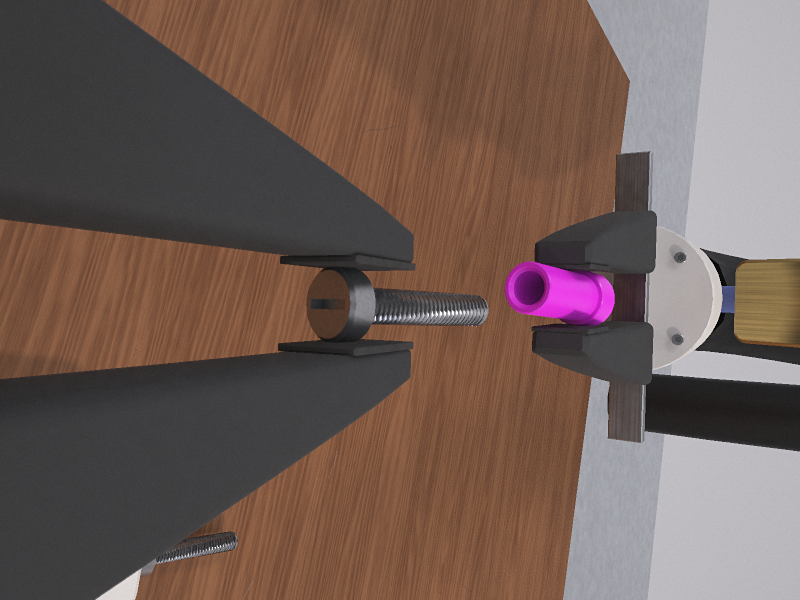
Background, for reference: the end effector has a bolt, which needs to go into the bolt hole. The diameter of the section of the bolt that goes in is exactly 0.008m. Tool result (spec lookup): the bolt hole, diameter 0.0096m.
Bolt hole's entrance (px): (526, 287)
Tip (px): (476, 310)
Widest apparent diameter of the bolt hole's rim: 35 px
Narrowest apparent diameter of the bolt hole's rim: 30 px
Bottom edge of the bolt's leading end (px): (474, 325)
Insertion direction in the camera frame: [0.65, 0.08, 0.76]
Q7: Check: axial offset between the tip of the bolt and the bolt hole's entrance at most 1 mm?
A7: No
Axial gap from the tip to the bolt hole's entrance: 21.9 mm
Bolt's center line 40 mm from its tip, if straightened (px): (367, 296)
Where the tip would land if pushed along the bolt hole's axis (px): (520, 316)
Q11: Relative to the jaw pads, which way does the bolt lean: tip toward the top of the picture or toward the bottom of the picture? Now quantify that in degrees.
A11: Down, 1°
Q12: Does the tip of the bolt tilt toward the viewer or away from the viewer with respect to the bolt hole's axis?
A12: Toward
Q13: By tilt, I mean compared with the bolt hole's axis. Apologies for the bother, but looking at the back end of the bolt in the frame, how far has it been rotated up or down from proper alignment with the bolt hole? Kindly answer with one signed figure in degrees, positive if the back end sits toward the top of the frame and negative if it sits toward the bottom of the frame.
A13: -3°
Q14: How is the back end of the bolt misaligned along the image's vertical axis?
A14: Tilted down
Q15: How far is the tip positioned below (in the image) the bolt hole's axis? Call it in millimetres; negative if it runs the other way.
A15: 8.1
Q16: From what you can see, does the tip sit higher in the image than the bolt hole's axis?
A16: No
